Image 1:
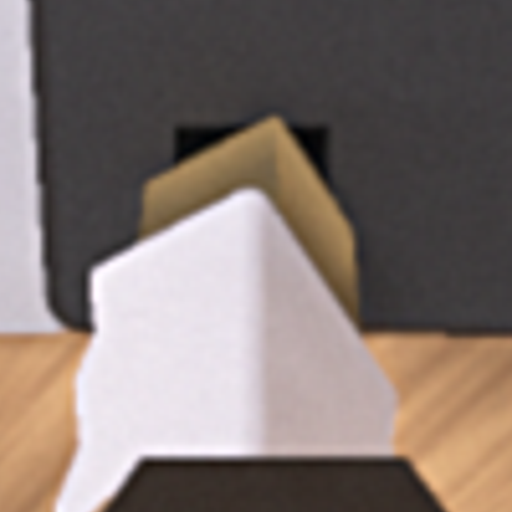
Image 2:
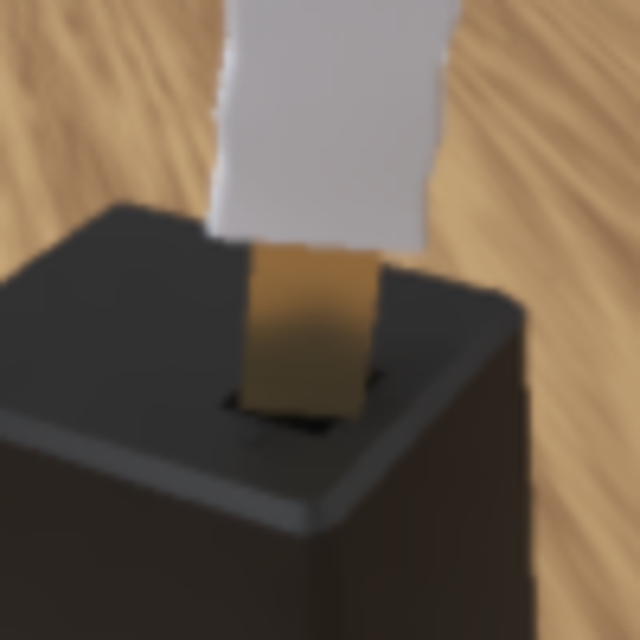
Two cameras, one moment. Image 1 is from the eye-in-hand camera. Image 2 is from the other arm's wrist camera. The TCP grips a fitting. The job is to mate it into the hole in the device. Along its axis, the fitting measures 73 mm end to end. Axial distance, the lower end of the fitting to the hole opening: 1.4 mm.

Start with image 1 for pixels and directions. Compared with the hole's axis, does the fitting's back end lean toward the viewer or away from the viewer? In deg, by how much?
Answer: Away, 10 deg
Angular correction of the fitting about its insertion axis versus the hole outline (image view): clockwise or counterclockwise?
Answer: clockwise
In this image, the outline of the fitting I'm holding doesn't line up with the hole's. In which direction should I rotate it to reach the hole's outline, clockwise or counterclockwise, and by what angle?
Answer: Clockwise, 31°.
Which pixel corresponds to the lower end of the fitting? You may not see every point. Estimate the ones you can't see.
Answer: [249, 203]
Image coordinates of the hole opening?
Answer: [252, 196]
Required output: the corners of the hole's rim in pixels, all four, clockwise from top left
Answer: [173, 124], [330, 124], [327, 267], [176, 267]
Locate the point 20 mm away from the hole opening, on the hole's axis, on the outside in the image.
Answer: [249, 288]
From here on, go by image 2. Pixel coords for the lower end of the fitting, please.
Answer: [302, 377]
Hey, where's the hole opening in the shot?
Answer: [304, 389]
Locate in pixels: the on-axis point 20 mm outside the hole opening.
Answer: [289, 204]
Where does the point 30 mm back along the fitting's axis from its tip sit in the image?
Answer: [330, 105]
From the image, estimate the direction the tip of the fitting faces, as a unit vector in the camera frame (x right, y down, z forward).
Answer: [-0.12, 0.91, 0.40]
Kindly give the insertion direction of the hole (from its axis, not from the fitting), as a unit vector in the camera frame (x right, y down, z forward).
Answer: [0.04, 0.94, 0.33]
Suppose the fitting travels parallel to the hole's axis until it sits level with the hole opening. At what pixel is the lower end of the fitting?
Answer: [303, 390]
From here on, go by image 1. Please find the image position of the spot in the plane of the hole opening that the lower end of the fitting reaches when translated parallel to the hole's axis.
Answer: [249, 197]
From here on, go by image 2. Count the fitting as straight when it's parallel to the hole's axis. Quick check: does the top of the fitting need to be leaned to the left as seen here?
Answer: Yes.
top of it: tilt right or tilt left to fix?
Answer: left
